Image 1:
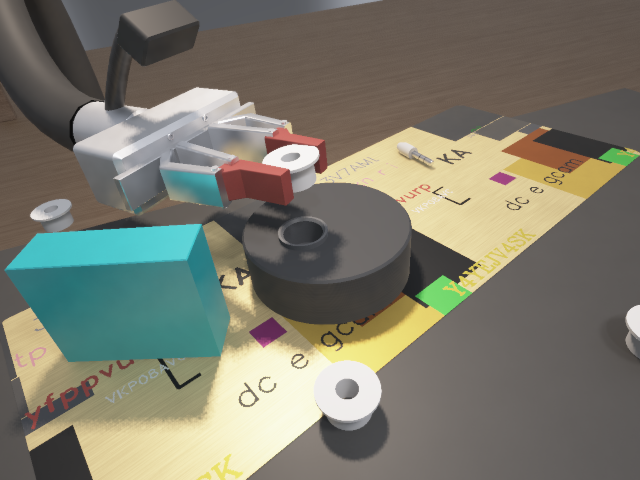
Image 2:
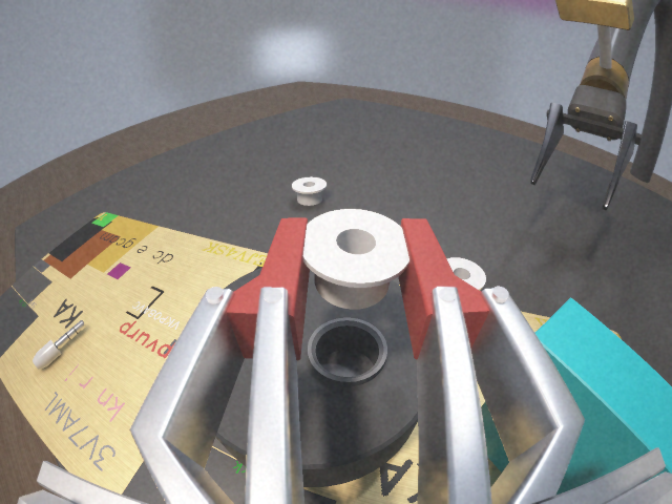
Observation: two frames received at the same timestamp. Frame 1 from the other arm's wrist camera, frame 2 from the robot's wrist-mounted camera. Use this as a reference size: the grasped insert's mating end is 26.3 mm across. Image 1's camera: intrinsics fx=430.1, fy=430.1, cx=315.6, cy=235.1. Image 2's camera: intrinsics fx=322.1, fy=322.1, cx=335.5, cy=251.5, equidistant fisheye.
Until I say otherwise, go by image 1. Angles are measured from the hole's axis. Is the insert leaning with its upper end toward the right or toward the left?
Its upper end is leaning toward the left.
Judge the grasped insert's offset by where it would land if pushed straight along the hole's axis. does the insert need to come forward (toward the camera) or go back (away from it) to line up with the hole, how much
back, 1.0 mm
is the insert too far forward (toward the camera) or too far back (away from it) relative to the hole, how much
too far forward, 1.0 mm
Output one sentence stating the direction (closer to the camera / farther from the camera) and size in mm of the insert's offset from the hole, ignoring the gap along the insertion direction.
The insert is 1.0 mm closer to the camera.
